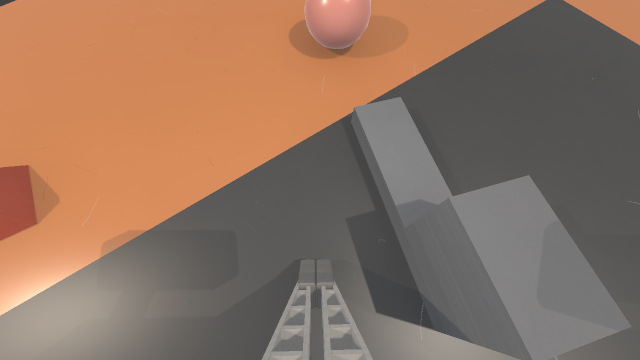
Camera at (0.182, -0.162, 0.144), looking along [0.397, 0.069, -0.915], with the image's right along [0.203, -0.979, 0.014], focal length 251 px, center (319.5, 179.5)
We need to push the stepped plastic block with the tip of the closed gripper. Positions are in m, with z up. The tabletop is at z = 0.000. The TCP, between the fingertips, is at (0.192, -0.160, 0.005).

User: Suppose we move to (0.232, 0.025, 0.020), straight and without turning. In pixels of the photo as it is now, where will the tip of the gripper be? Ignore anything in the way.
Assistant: (19, 128)

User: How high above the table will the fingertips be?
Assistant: 0.020 m

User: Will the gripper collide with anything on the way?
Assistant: No.
